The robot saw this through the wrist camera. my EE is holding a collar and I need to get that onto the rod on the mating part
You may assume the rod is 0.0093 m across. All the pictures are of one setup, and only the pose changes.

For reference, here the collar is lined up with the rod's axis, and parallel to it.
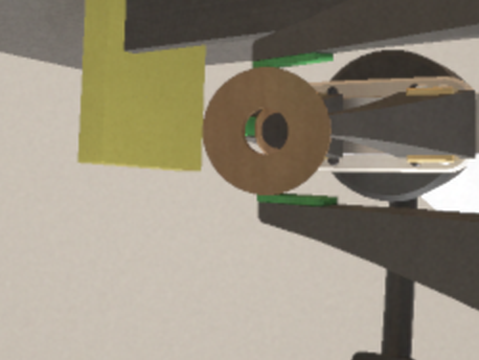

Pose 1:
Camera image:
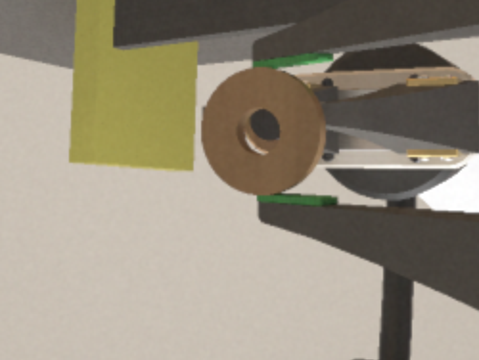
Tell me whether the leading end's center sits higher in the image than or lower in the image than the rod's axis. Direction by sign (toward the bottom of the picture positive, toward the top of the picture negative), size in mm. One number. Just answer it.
2.5

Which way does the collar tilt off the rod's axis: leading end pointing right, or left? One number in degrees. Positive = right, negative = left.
15.2

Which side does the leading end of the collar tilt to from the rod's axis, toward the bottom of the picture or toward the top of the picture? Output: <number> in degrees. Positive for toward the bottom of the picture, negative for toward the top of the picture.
0.0

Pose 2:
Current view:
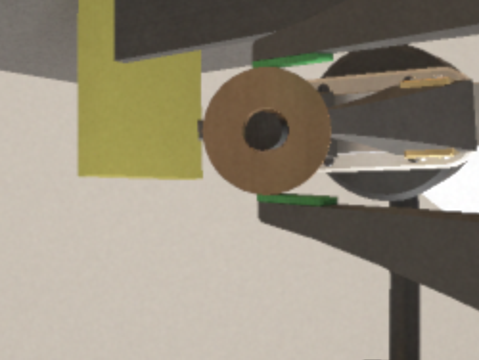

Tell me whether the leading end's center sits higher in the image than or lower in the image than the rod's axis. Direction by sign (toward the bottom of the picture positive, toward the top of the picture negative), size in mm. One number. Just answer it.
0.1

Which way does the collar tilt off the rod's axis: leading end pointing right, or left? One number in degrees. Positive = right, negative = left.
-1.0

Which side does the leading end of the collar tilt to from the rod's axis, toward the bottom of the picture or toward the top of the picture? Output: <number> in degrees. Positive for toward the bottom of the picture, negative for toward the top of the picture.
3.0

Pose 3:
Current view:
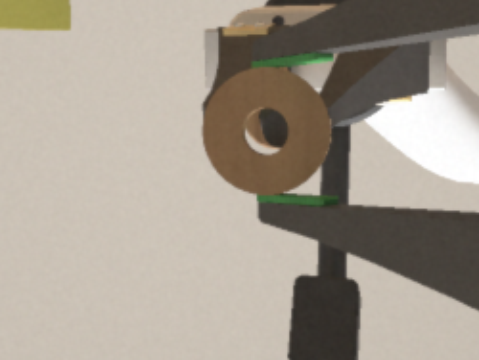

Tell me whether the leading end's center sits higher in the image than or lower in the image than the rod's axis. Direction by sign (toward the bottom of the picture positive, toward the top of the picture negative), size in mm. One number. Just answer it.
-0.5

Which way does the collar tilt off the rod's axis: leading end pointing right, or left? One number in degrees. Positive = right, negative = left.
10.5

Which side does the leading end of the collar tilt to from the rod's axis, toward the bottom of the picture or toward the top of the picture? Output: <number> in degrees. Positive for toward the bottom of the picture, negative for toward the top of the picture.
11.4

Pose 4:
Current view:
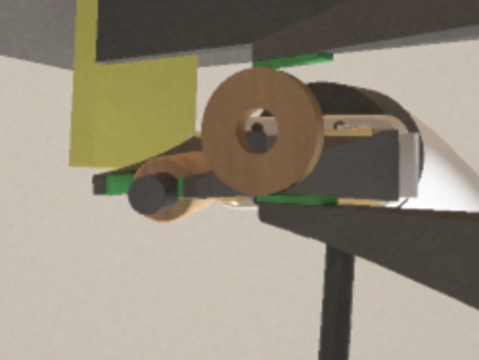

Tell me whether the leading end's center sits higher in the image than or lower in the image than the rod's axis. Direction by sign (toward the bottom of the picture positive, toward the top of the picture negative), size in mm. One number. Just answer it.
-15.2

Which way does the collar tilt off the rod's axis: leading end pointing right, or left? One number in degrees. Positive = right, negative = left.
17.9

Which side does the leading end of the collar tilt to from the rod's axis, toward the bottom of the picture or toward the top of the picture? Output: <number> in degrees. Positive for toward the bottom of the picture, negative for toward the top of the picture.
0.9

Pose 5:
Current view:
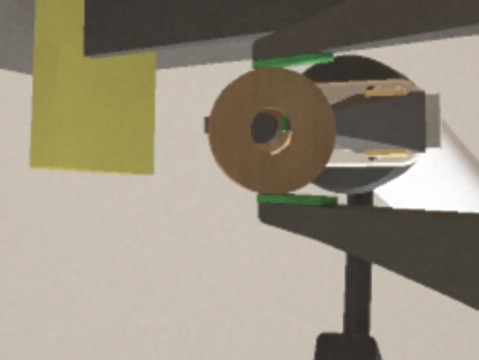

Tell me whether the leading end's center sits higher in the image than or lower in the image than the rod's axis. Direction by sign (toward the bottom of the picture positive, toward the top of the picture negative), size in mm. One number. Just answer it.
1.0

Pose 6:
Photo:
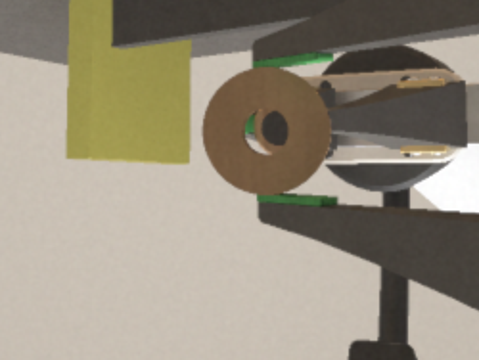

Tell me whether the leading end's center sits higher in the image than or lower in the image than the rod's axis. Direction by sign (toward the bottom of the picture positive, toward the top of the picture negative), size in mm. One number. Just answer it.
0.3

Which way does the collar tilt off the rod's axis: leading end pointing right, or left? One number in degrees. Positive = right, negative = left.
1.0

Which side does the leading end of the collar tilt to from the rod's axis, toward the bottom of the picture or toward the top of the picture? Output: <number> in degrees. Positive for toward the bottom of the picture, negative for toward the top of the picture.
0.9

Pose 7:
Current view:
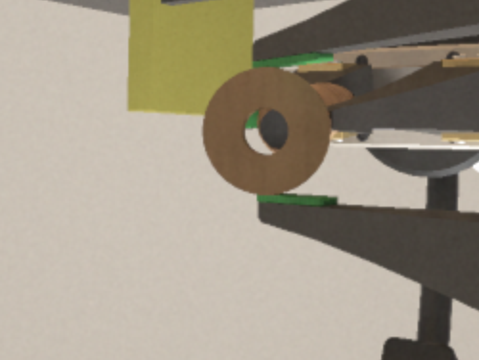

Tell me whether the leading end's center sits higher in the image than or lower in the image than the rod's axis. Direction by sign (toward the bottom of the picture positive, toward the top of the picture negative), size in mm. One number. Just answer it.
0.5

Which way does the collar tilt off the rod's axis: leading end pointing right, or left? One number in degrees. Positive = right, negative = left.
-4.0

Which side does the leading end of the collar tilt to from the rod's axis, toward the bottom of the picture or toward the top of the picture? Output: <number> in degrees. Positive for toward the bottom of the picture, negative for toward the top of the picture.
4.5
